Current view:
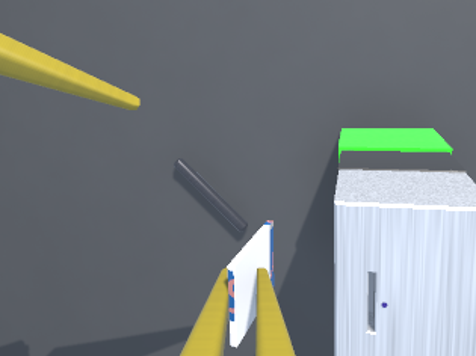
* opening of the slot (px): x=371, y=303
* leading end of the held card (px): x=270, y=253
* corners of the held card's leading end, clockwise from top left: x=267, y=220, x=273, y=220, x=274, y=285, x=268, y=284
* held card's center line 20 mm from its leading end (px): x=248, y=284
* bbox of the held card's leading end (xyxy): [267, 220, 274, 285]
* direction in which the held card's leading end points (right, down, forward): [0.35, -0.19, 0.92]
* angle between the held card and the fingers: 20.4°
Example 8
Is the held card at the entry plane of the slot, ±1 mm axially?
no
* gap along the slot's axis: 15.4 mm
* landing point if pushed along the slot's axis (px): x=279, y=234
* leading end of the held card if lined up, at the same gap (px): x=373, y=330
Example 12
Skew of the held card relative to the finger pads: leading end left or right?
right
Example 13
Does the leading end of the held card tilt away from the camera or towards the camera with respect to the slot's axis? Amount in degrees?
1.0° towards
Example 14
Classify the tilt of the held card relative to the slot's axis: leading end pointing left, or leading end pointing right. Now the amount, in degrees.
7.4° right
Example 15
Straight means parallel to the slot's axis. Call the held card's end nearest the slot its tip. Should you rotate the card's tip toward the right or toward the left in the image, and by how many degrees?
Toward the left, 7.4°
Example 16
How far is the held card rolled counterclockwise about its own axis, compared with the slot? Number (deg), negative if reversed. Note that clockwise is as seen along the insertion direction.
-1.3
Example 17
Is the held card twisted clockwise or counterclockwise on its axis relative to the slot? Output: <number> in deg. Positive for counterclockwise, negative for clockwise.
-1.3
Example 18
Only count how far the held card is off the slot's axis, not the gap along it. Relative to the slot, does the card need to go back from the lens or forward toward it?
Back from the lens, 20.1 mm.
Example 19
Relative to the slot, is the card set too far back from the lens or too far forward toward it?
Too far forward toward the lens, 20.1 mm.
